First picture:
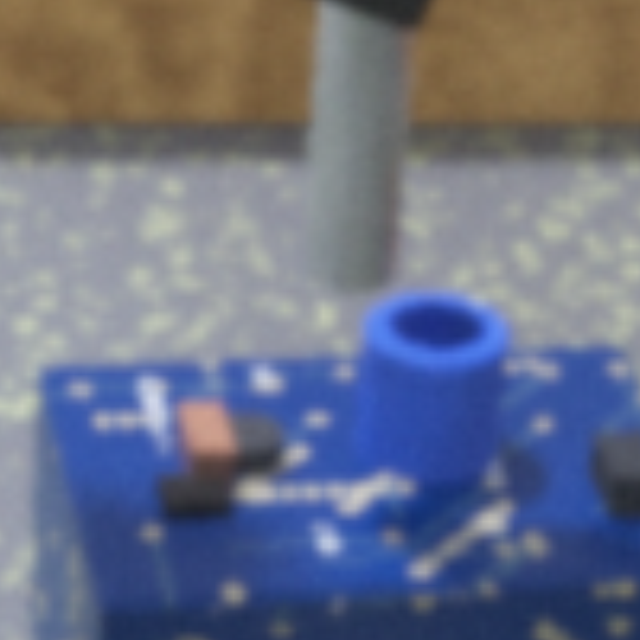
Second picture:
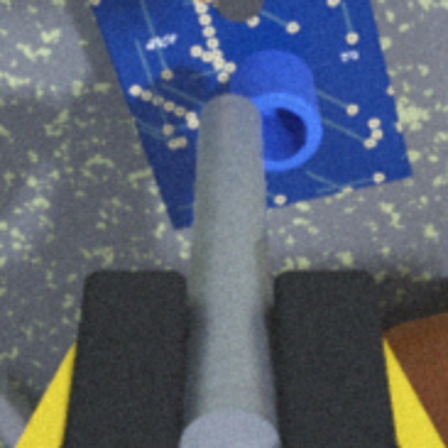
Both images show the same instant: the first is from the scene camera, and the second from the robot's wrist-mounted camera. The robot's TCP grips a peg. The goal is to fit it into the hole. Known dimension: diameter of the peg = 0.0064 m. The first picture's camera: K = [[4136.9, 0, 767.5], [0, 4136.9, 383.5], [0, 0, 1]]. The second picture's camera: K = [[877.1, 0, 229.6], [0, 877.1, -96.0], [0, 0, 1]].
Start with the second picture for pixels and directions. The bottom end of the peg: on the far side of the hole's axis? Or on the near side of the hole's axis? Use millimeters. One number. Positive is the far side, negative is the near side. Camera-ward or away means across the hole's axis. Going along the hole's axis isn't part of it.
-6.5
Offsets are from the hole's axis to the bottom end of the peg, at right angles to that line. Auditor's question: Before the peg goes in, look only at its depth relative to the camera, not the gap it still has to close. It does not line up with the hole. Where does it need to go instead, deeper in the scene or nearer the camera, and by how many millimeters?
Deeper in the scene, 6.5 mm
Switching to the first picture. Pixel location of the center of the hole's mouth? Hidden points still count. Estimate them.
x=437, y=326
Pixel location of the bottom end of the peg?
x=349, y=270
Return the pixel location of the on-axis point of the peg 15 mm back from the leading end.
x=363, y=74
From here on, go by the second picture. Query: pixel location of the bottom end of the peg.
x=230, y=121
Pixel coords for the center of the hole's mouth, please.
x=275, y=134
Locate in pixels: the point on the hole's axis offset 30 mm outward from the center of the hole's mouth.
x=294, y=358
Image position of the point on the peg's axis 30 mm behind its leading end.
x=230, y=367
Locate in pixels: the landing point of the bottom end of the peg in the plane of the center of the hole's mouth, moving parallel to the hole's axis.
x=229, y=86
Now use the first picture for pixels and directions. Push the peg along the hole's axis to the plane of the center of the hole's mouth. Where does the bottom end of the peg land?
x=343, y=353
